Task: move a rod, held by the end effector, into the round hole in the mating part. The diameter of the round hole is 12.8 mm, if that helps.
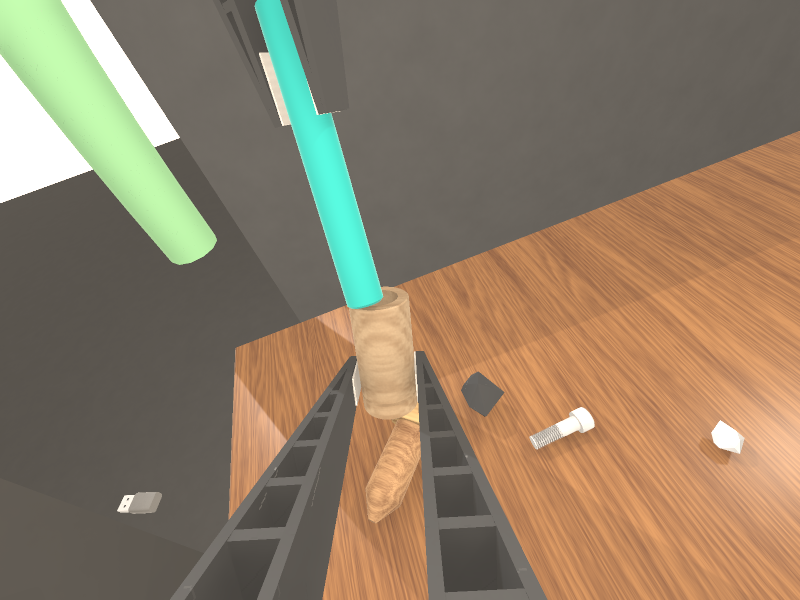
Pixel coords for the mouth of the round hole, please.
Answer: x=378, y=297

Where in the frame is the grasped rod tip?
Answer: x=366, y=303

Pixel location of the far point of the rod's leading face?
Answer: x=366, y=299

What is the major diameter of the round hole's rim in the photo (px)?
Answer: 39

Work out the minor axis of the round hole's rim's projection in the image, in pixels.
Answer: 15

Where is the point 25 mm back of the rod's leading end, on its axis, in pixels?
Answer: x=342, y=223

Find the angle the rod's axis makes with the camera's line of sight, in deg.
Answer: 77

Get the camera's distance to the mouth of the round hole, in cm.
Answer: 12.6 cm

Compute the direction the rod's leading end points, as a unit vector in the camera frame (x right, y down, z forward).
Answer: [0.26, 0.94, 0.24]

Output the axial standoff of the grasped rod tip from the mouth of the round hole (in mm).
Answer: 1.3

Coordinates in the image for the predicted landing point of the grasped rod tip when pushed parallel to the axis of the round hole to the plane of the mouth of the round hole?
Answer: x=366, y=306

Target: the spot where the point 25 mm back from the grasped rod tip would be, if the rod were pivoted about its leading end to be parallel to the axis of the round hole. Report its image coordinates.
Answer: x=355, y=222

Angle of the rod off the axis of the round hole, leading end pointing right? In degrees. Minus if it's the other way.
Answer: 9

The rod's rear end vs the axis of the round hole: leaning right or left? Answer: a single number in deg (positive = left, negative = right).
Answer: 9

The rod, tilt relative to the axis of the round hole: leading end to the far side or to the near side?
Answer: Near side

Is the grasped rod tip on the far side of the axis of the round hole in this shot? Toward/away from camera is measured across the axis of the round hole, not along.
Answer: No

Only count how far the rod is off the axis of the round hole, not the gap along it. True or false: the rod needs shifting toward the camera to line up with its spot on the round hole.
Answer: False

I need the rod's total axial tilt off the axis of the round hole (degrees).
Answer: 13
